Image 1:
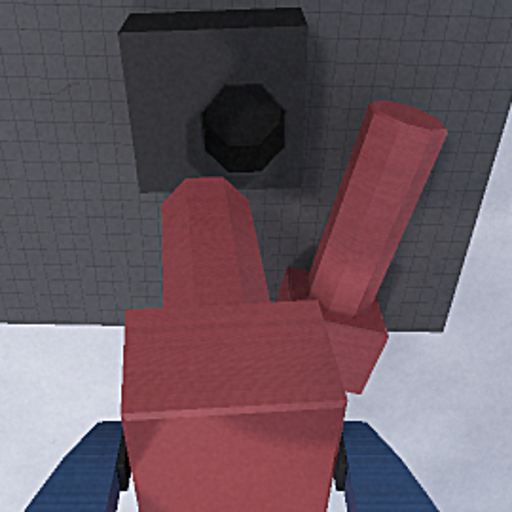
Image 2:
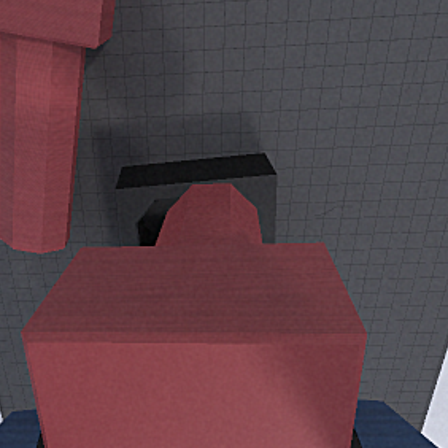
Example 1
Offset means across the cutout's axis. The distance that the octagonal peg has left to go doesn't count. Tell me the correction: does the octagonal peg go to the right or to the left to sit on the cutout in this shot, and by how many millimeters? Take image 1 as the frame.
To the right, 12.6 millimeters
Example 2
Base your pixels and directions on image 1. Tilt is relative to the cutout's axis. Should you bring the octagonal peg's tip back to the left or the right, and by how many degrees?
The right, 5°
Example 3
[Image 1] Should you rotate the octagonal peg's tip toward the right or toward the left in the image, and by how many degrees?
Toward the right, 5°
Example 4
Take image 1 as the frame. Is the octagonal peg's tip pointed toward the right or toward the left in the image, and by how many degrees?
Toward the left, 5°
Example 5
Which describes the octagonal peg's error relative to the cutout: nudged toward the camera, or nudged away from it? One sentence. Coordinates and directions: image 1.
It's nudged away from the camera.
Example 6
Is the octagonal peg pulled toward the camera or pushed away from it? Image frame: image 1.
pushed
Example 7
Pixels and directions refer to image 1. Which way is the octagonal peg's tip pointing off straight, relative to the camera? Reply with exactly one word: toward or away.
toward
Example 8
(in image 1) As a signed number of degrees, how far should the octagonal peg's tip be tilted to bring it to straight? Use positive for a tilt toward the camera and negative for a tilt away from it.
-4°
